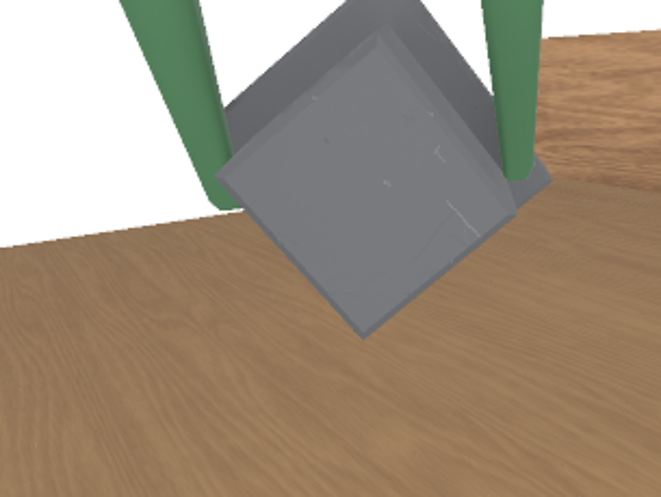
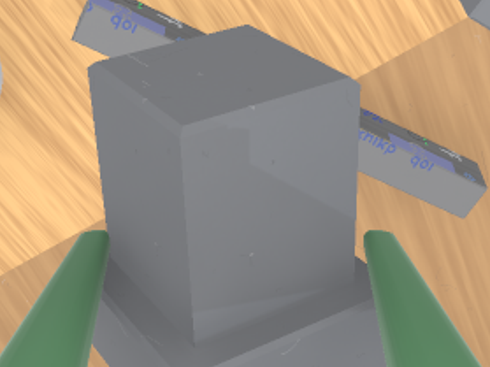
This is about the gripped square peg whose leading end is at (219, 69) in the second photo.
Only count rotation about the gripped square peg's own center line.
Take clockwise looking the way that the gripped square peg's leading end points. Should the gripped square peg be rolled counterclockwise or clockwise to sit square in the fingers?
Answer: Counterclockwise
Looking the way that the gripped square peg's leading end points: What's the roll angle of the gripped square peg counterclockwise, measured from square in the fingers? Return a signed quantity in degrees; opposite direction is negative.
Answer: -32
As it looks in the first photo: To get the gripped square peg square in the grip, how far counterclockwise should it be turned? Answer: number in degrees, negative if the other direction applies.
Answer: -32
